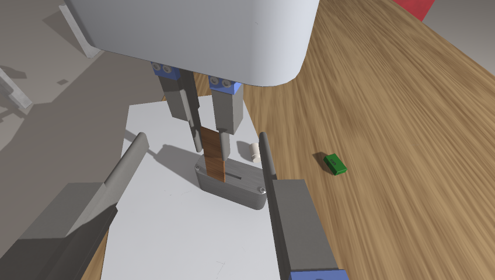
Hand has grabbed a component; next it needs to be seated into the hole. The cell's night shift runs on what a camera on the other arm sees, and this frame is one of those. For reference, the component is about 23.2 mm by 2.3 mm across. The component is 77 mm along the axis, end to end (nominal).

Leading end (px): (216, 178)
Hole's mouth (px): (231, 175)
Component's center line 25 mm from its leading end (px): (214, 165)
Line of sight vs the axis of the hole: 32°
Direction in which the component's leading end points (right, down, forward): [-0.05, 0.69, 0.72]
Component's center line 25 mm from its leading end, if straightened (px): (214, 166)
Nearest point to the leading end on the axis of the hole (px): (231, 174)
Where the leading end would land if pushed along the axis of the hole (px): (216, 178)
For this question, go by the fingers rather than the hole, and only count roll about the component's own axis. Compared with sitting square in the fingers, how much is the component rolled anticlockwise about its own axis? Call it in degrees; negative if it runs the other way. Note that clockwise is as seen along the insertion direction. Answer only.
-5
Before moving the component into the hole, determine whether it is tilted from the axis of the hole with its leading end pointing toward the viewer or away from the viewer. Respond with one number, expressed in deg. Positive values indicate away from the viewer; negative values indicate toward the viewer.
-2
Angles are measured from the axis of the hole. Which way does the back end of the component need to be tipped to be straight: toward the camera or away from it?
The back end needs to be tipped toward the camera.
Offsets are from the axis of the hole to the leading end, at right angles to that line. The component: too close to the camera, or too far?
Too close
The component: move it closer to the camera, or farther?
Farther
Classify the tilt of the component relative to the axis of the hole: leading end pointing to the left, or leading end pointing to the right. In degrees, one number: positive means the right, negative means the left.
-1
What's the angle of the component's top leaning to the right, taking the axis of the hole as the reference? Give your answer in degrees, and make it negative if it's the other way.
1
